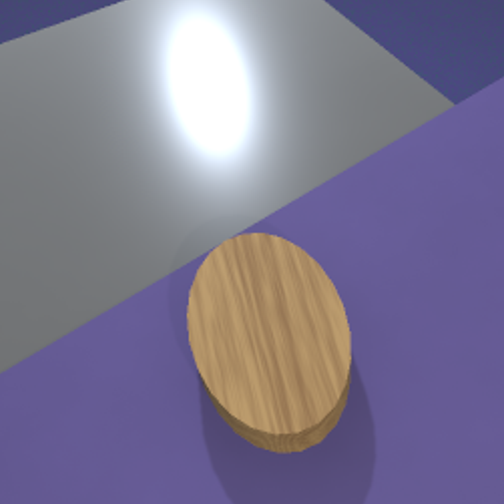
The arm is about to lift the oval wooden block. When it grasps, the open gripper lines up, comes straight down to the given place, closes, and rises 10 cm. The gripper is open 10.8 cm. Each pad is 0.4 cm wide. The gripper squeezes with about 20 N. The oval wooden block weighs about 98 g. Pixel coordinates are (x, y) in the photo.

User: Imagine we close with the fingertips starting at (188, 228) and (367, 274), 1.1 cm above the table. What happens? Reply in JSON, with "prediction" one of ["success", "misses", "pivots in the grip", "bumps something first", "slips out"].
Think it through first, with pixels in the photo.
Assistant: Way in: clear.
The fingers overlap it by 1.0 cm from their tips.
They meet a corner or a slope.
That's too steep for friction to hold.
Answer: {"prediction": "slips out"}
